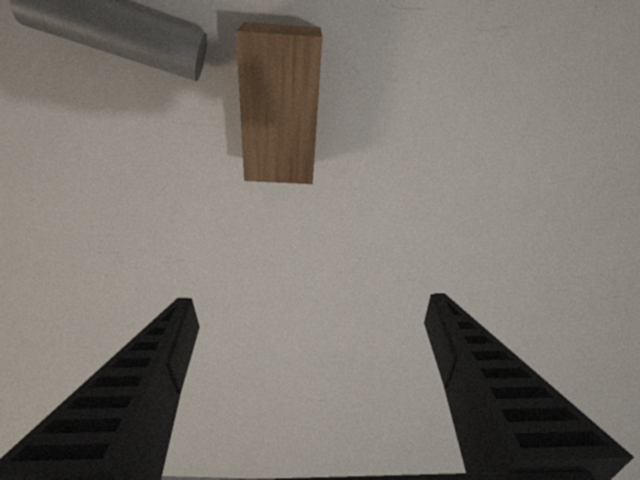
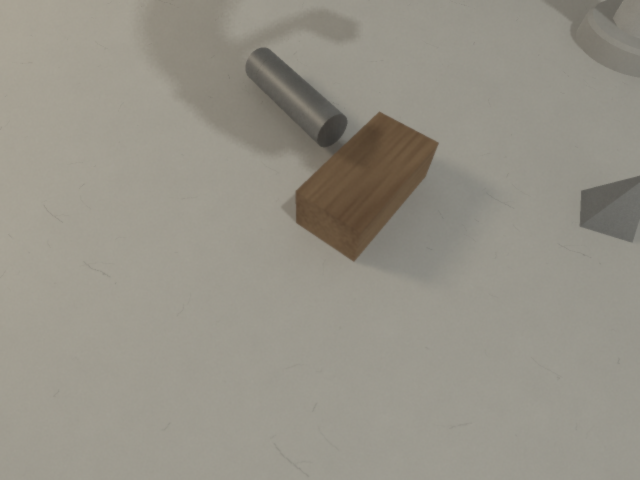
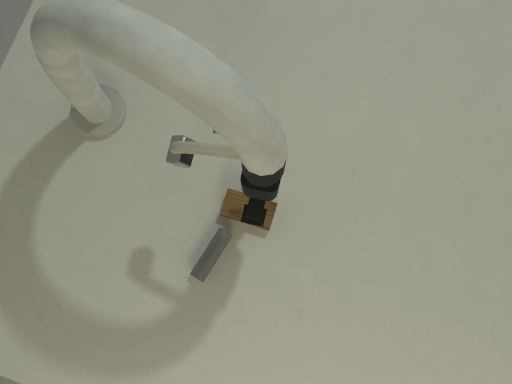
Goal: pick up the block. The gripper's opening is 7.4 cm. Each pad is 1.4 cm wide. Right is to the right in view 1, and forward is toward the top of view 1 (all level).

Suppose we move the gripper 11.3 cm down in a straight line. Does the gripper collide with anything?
No.
